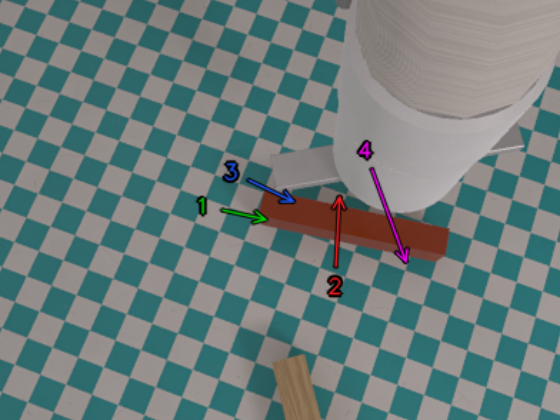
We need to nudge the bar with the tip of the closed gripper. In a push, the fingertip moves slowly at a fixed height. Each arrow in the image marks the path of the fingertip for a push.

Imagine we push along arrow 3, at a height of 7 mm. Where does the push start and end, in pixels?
From [248, 180] to [292, 201]

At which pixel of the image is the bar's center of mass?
[352, 226]

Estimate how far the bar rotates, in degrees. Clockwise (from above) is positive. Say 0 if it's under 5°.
0
